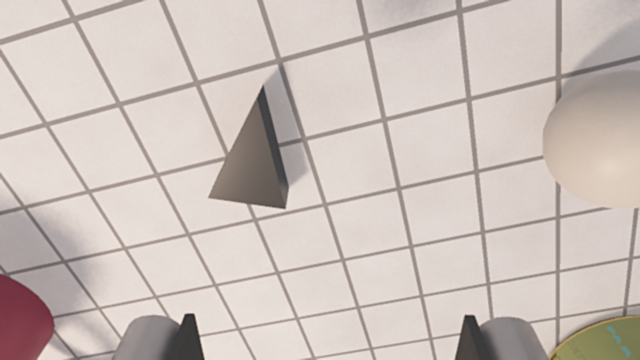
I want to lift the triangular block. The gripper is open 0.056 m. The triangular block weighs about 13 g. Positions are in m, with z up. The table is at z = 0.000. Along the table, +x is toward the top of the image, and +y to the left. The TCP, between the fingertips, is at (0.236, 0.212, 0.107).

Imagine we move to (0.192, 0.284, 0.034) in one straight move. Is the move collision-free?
Yes
